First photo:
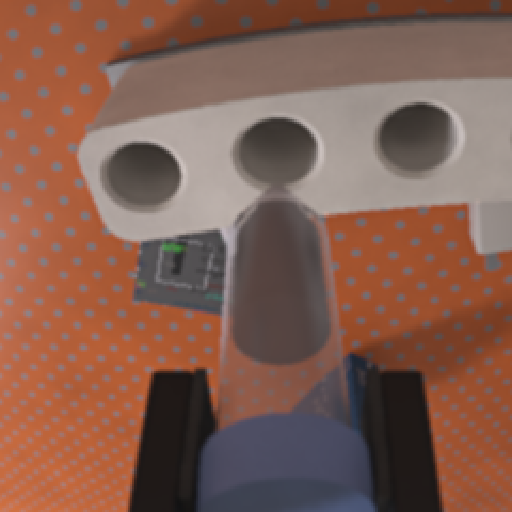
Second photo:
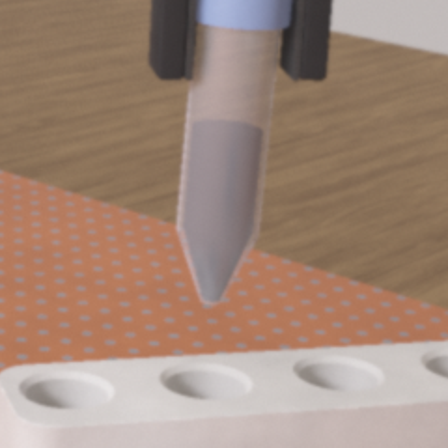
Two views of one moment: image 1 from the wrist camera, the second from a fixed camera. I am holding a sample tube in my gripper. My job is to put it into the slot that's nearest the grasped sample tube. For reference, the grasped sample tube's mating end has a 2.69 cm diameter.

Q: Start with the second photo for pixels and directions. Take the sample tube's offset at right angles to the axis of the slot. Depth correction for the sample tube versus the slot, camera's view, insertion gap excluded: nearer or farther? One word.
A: nearer
